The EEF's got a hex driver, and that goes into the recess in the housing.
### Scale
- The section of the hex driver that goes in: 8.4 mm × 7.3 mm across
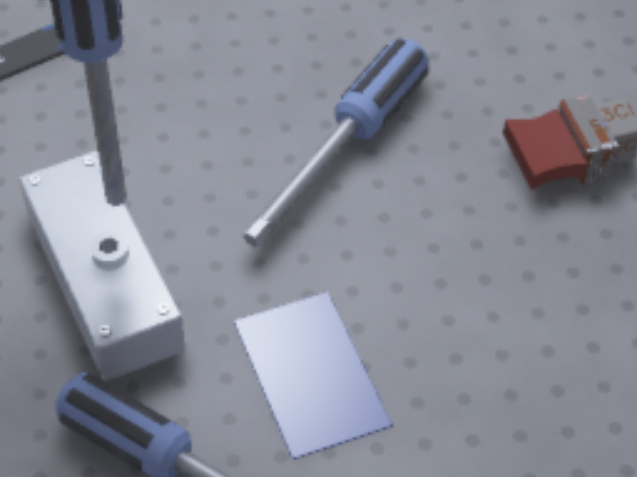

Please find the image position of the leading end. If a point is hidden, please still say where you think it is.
[116, 200]
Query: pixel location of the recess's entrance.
[108, 245]
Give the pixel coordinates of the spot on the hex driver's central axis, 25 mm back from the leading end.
[109, 154]
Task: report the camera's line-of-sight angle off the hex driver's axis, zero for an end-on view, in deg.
43
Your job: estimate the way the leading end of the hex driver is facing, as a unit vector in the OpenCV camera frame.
[0.04, 0.67, 0.74]
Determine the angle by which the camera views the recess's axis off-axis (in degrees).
37
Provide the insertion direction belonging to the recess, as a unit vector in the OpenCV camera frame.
[0.03, 0.61, 0.79]
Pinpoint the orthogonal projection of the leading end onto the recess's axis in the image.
[101, 203]
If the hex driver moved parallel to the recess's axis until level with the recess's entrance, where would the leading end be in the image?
[122, 242]
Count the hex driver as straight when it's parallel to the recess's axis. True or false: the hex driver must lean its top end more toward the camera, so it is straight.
True
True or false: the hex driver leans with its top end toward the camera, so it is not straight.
False
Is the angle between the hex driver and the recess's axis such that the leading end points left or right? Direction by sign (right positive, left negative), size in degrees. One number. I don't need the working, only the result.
0
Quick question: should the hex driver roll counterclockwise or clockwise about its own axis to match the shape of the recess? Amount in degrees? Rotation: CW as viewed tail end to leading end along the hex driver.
Hard to tell from this view: probably between 22° clockwise and 13° counterclockwise. I'd look again from closer, or from another side.
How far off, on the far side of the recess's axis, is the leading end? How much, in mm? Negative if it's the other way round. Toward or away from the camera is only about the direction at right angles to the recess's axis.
0.6
